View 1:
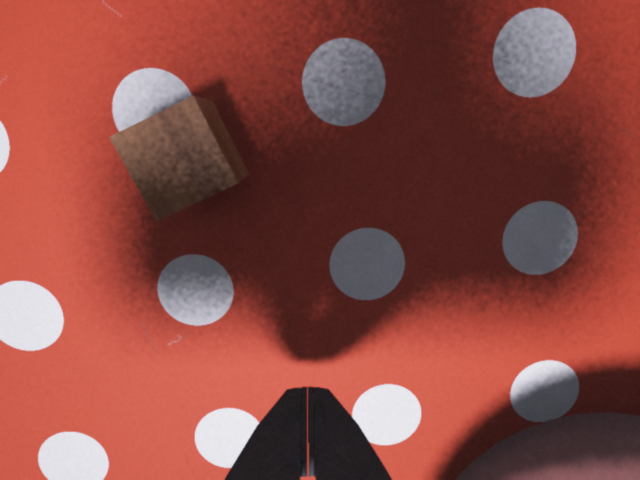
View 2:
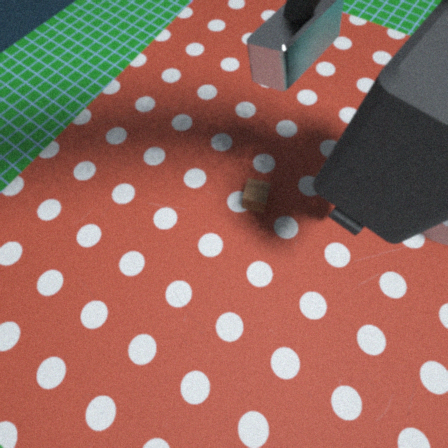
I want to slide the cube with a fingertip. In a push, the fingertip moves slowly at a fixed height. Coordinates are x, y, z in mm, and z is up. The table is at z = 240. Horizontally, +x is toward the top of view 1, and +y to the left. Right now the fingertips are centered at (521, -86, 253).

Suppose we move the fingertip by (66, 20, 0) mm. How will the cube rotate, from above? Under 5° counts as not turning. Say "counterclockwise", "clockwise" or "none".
counterclockwise
